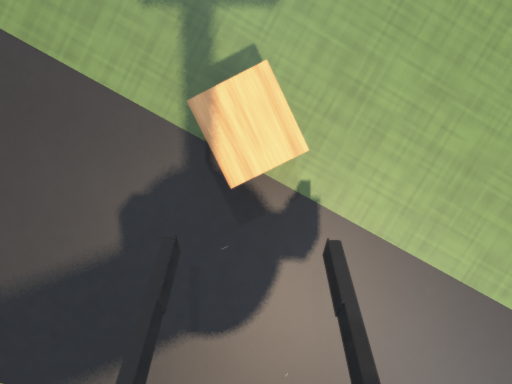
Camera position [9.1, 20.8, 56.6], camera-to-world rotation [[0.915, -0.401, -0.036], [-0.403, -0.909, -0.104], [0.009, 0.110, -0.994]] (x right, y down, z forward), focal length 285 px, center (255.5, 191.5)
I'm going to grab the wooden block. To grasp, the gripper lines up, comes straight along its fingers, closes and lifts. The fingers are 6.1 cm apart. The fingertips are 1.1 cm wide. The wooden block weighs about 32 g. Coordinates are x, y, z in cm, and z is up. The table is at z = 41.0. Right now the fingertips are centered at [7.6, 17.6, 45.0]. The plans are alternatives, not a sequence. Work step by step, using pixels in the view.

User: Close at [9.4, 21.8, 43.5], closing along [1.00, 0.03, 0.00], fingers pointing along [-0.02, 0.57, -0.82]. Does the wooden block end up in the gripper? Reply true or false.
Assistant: Open fingertips: [191, 166] and [313, 107]
Their height above the table: 2.5 cm
Way in: clear.
The fingers overlap it by 2.1 cm from their tips.
Width at the pads: 3.5 cm
Once gripped, the pads press on it head-on.
Weight: about 32 g
Center of mass: [249, 130]
The pads can hold that.
Answer: true

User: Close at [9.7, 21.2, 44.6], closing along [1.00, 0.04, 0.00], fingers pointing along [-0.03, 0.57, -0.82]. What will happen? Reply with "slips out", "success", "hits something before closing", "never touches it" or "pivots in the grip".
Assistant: Open fingertips: [198, 179] and [330, 113]
Their height above the table: 3.6 cm
Way in: clear.
The fingers overlap it by 0.9 cm from their tips.
Width at the pads: 3.5 cm
Once gripped, the pads press on it head-on.
Weight: about 32 g
Center of mass: [249, 130]
The pads can hold that.
Answer: success

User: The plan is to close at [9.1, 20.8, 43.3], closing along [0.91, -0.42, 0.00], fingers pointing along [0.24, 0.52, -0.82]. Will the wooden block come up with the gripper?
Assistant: Open fingertips: [187, 160] and [319, 163]
Their height above the table: 2.3 cm
Way in: clear.
The fingers overlap it by 1.9 cm from their tips.
They meet a corner or a slope.
That's too steep for friction to hold.
Answer: No.

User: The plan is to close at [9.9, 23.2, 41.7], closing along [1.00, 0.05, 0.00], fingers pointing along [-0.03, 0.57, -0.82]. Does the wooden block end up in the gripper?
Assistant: Open fingertips: [195, 139] and [303, 83]
Their height above the table: 0.7 cm
Way in: clear.
The fingers overlap it by 4.3 cm from their tips.
Width at the pads: 3.5 cm
Once gripped, the pads press on it head-on.
Weight: about 32 g
Center of mass: [249, 130]
The pads can hold that.
Answer: Yes.

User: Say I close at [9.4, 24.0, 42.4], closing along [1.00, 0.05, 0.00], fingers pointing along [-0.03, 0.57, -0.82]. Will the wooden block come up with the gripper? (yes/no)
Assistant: Open fingertips: [176, 125] and [289, 67]
Their height above the table: 1.4 cm
Way in: clear.
The fingers overlap it by 3.5 cm from their tips.
Width at the pads: 3.5 cm
Once gripped, the pads press on it head-on.
Weight: about 32 g
Center of mass: [249, 130]
The pads can hold that.
Answer: yes

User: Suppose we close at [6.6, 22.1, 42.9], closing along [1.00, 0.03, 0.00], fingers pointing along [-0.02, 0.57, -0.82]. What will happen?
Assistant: Open fingertips: [137, 184] and [252, 128]
Their height above the table: 1.9 cm
Way in: a finger hits the wooden block at [273, 166].
Answer: A finger hits the wooden block on the way in.
